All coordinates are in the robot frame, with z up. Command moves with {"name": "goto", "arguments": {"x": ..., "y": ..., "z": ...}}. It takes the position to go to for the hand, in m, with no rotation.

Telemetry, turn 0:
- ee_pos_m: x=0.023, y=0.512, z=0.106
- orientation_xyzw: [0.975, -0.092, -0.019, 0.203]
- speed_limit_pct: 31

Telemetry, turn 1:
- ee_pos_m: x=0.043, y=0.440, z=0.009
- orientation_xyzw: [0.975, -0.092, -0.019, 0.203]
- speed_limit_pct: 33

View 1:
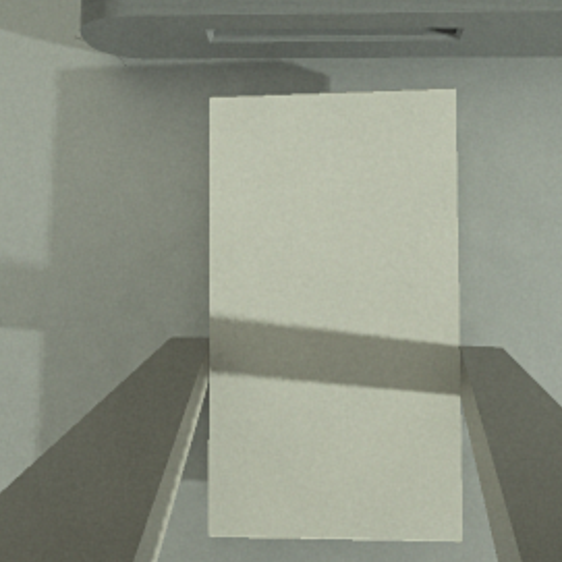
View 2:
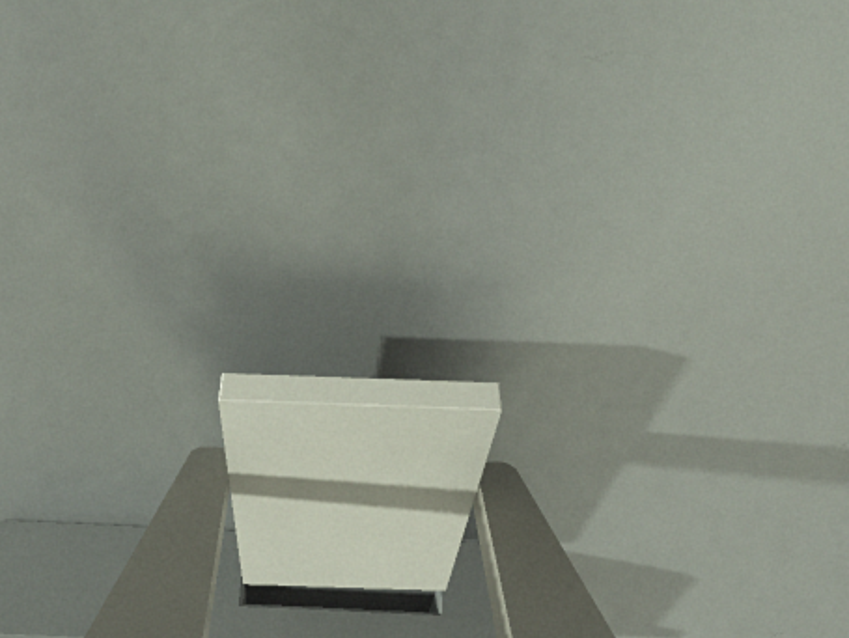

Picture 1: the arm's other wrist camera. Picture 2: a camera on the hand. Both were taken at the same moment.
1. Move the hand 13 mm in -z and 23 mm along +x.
{"name": "goto", "arguments": {"x": 0.066, "y": 0.440, "z": -0.004}}
